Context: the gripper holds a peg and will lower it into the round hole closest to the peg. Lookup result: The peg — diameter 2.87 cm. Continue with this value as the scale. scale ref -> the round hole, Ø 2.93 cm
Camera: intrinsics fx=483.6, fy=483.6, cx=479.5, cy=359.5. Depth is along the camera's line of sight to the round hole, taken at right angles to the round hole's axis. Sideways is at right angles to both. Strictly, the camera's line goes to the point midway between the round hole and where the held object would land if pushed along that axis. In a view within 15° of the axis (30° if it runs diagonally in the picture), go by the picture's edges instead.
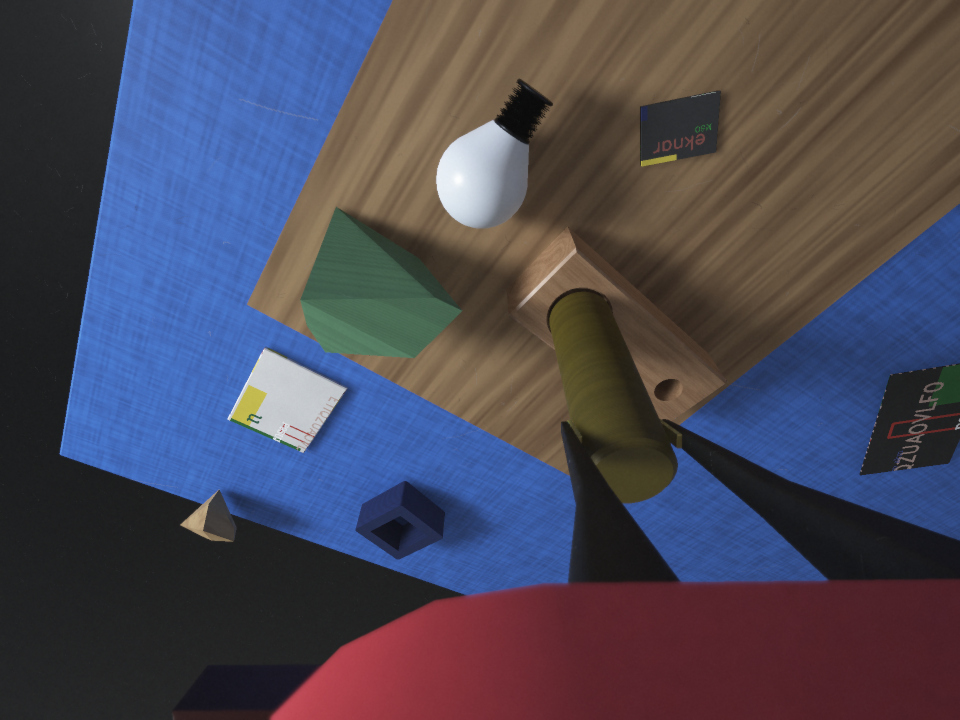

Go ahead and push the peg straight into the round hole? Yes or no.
Yes. It's lined up and straight, so push it straight in.
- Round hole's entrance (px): (579, 317)
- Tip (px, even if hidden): (579, 317)
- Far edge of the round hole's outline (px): (587, 341)
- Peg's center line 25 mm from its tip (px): (588, 346)
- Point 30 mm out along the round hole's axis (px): (590, 352)
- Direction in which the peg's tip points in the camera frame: [0.01, -0.57, 0.82]

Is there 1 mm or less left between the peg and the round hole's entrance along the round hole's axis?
Yes
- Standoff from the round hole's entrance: 0.2 mm
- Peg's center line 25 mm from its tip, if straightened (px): (588, 346)
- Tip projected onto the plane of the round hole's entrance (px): (579, 317)
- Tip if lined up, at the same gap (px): (579, 317)
